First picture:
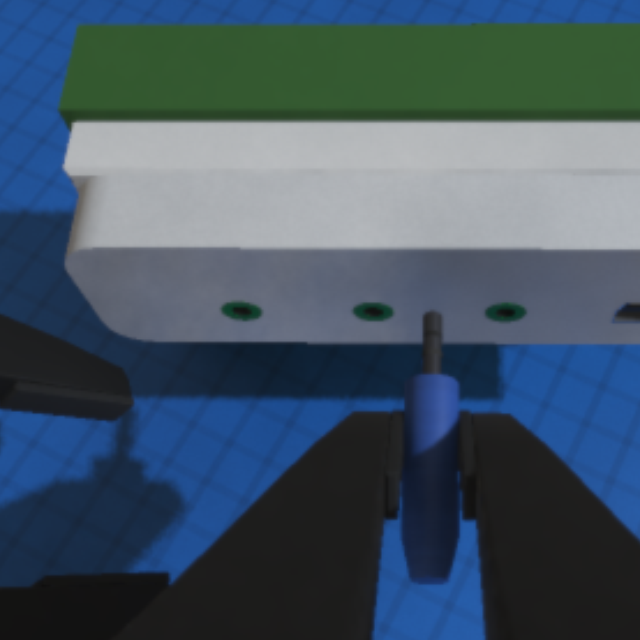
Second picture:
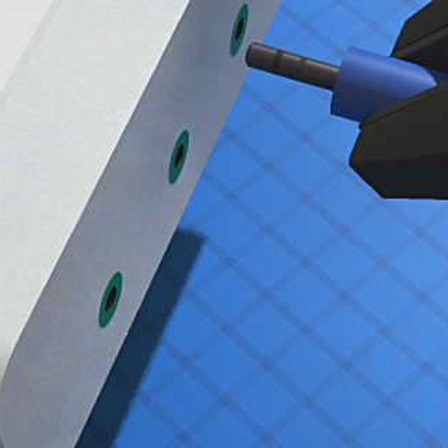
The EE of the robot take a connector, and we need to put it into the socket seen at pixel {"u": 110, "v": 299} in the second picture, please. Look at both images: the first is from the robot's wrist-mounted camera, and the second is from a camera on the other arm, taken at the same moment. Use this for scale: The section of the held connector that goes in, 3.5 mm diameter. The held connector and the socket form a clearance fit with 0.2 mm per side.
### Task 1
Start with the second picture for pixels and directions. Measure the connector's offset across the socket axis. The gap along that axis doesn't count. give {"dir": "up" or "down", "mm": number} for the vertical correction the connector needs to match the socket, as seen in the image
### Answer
{"dir": "down", "mm": 38.4}

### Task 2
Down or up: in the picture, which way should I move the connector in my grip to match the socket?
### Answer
down

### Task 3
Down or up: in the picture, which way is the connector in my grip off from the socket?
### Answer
up

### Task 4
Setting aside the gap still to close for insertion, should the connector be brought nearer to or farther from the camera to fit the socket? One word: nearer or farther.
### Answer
nearer

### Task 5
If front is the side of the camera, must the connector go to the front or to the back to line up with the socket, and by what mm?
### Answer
To the front, 11.1 mm.

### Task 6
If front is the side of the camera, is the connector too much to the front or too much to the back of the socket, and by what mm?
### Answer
Too much to the back, 11.1 mm.
